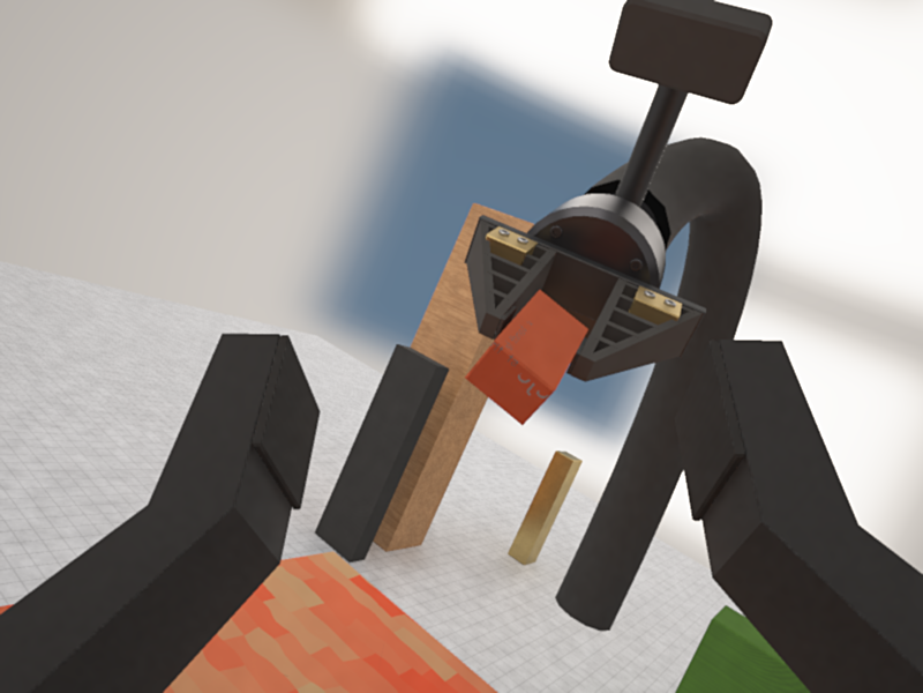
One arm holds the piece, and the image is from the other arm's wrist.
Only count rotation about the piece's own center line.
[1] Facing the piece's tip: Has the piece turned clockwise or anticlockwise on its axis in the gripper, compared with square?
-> Clockwise
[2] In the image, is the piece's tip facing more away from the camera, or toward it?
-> Toward
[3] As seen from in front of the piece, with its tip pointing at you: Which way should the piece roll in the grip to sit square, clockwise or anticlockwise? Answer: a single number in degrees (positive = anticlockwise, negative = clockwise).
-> 16
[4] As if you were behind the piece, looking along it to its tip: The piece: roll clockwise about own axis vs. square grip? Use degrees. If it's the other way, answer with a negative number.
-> -16
